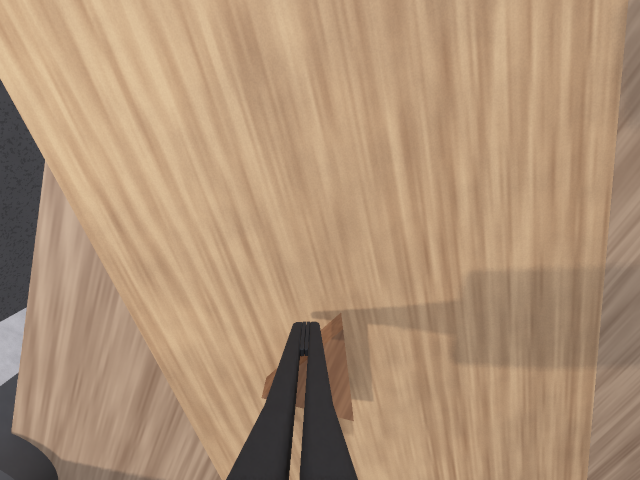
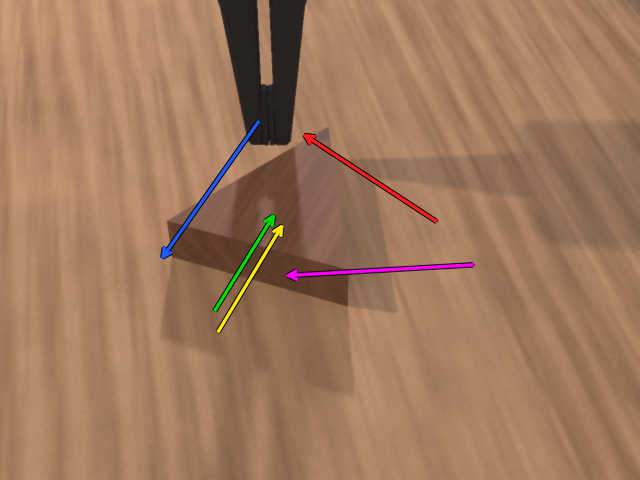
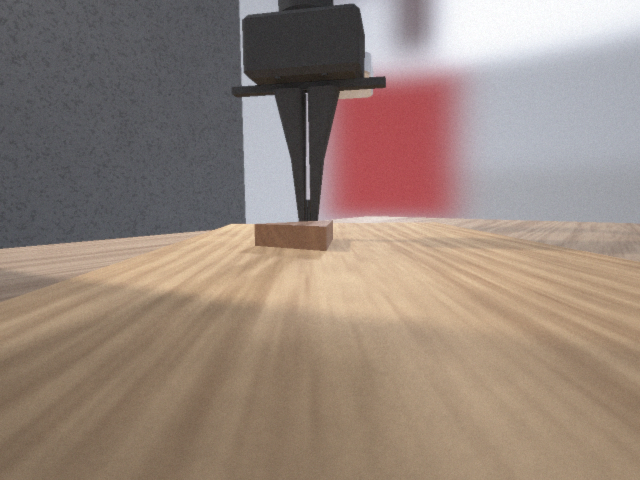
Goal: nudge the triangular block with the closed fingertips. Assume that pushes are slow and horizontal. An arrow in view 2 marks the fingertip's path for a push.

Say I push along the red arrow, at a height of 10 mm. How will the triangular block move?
It slides, and turns counterclockwise by about 20° (seen from above).
